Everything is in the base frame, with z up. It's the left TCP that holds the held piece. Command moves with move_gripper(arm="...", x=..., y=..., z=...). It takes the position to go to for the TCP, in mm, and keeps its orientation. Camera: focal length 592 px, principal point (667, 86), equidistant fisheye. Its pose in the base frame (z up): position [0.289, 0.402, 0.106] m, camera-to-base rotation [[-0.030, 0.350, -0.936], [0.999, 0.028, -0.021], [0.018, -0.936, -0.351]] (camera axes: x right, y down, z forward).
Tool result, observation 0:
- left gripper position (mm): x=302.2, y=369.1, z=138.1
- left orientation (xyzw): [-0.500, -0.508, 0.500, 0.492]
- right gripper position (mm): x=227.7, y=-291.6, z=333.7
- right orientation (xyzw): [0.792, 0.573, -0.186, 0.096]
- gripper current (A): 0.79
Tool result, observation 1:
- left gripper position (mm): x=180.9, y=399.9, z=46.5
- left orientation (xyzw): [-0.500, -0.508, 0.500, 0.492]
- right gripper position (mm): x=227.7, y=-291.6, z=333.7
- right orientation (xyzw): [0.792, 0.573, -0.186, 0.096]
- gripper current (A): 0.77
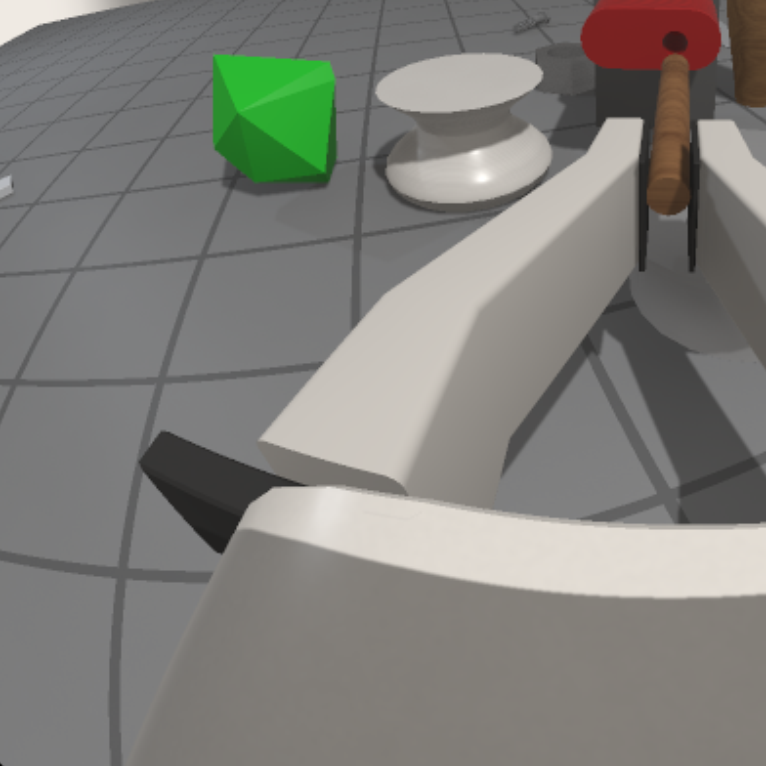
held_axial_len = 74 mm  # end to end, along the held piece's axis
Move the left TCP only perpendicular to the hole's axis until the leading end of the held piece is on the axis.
move_gripper(arm="left", x=180.9, y=399.4, z=47.3)
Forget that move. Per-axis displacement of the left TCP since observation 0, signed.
x=-121.3, y=30.8, z=-91.6
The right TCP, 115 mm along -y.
move_gripper(arm="right", x=227.7, y=-406.6, z=333.7)
